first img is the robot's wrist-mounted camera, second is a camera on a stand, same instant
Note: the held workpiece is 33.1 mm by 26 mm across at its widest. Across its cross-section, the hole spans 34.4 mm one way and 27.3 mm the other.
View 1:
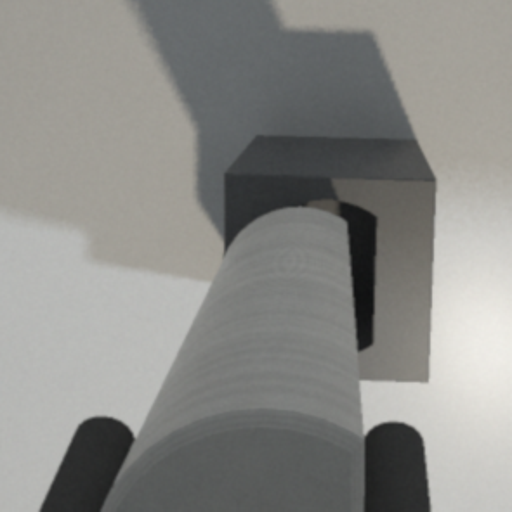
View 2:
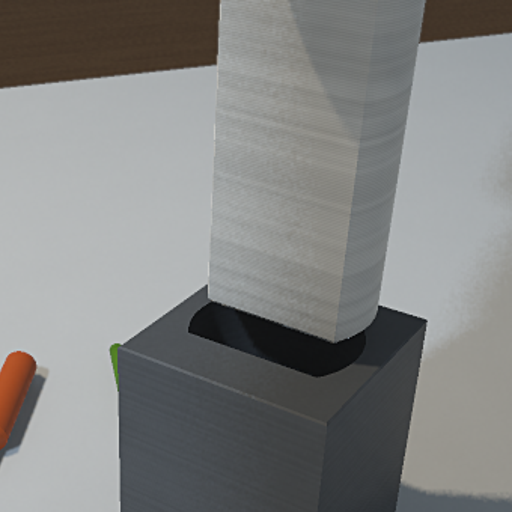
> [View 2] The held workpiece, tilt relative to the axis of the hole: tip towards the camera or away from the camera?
away

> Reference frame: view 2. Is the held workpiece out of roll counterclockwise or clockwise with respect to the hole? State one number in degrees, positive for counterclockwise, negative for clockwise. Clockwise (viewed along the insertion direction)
1

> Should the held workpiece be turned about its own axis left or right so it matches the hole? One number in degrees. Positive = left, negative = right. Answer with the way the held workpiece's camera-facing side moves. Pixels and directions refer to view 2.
1

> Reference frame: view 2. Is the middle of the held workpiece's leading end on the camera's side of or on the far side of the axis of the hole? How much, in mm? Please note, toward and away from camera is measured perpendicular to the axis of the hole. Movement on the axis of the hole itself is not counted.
far side, 5 mm

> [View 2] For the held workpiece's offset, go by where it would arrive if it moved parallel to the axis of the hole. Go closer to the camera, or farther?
Closer.

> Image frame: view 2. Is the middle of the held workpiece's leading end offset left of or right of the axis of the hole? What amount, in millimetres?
right, 2 mm

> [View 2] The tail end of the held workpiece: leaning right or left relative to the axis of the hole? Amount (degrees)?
right, 1°

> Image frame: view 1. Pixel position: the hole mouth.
(327, 279)

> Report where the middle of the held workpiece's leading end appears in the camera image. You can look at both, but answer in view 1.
(300, 284)

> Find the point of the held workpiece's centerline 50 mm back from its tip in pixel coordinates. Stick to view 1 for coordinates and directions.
(286, 391)

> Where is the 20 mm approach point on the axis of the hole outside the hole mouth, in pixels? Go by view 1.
(323, 314)

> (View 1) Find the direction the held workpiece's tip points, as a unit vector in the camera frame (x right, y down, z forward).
[0.00, -0.07, 1.00]

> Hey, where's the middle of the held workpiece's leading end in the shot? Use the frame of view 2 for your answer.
(291, 303)

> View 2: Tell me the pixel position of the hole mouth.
(276, 332)

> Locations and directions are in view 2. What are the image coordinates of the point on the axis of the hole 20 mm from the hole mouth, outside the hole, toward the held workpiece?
(283, 238)

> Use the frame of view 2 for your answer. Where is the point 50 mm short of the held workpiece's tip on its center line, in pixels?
(316, 49)

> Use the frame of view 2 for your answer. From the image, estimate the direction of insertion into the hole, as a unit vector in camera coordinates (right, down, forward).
[-0.01, 0.85, 0.53]

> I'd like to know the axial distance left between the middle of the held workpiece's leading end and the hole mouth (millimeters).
4 mm

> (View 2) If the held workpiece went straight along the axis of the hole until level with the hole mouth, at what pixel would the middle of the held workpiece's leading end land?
(290, 320)

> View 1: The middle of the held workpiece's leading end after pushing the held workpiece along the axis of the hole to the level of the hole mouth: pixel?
(301, 278)
